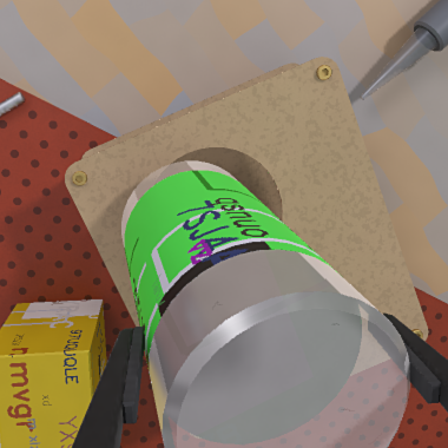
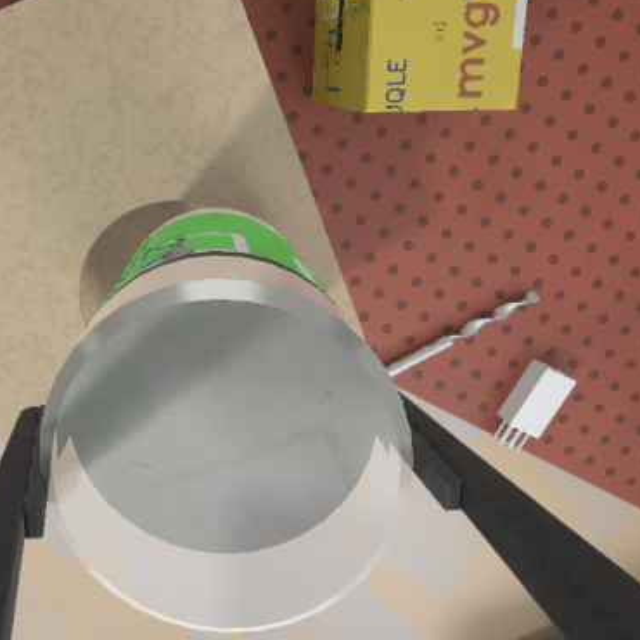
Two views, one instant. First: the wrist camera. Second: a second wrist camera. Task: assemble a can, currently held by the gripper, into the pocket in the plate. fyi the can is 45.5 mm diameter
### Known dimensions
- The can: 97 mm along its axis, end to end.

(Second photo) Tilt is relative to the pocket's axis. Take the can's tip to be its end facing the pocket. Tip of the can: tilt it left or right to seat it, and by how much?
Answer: Left by 5°
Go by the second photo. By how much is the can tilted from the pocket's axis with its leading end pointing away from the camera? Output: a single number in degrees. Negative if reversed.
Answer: 8
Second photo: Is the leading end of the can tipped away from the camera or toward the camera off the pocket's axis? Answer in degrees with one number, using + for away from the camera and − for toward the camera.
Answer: 8
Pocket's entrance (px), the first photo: (215, 215)
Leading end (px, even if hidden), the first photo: (187, 224)
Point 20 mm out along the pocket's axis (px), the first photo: (222, 230)
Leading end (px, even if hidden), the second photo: (214, 295)
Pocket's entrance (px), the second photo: (172, 292)
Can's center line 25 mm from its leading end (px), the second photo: (215, 320)
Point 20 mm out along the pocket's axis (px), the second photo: (178, 318)
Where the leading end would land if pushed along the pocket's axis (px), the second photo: (211, 288)
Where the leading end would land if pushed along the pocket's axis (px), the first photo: (186, 219)
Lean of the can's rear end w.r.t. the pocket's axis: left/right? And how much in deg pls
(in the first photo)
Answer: 8° right
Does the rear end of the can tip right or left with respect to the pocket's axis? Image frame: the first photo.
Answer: Right
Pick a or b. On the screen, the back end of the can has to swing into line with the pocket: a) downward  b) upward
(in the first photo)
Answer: b
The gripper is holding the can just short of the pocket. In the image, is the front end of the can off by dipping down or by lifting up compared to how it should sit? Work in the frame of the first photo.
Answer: up
